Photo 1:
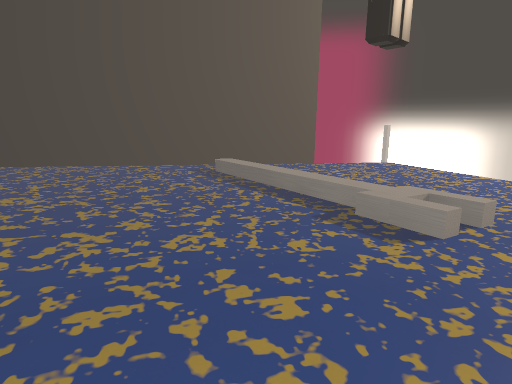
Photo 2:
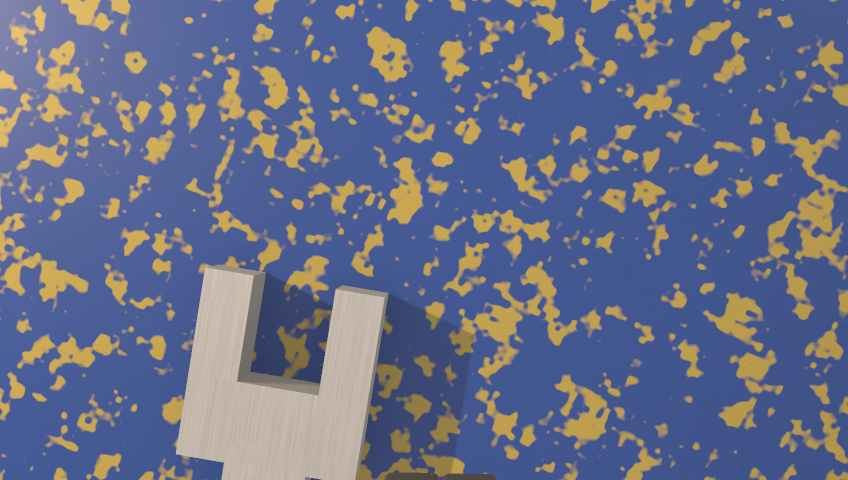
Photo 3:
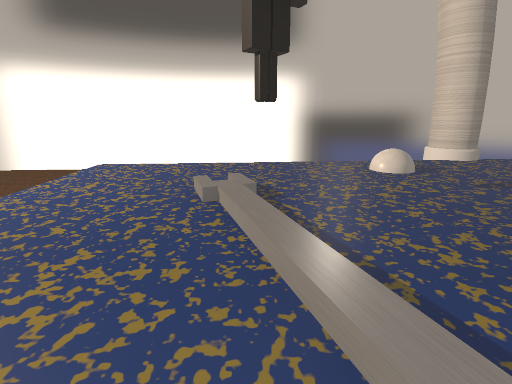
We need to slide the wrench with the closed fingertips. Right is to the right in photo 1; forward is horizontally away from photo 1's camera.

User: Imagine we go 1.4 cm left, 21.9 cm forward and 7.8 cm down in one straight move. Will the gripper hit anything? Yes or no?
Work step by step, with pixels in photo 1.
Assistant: Path of the gripper's tip: (387, 45) to (296, 162)
Height above the table: 9.2 cm to 1.4 cm
Nothing is in the way.
Answer: No
